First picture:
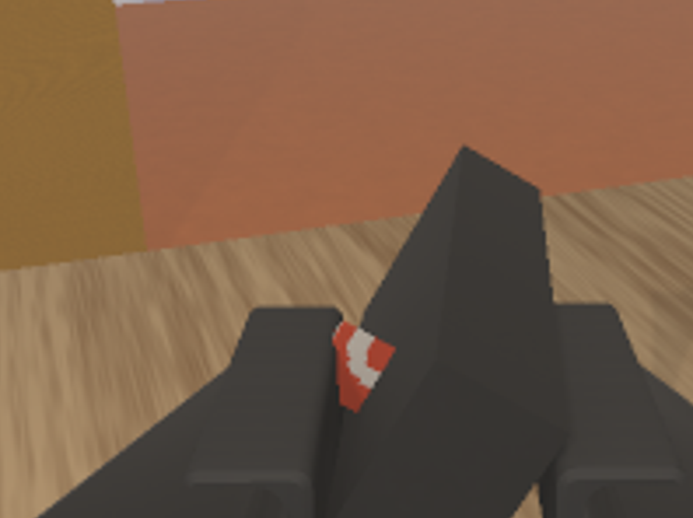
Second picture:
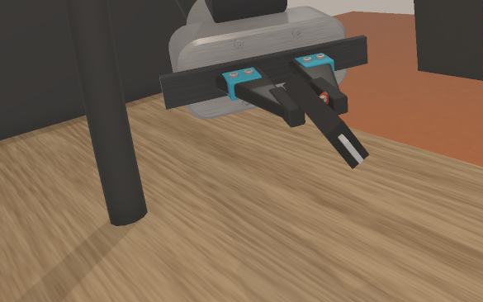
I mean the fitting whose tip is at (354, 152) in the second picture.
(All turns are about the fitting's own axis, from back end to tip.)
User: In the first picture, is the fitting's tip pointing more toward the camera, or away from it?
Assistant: Away
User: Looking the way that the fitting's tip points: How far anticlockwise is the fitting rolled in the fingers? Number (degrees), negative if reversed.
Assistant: -30.4
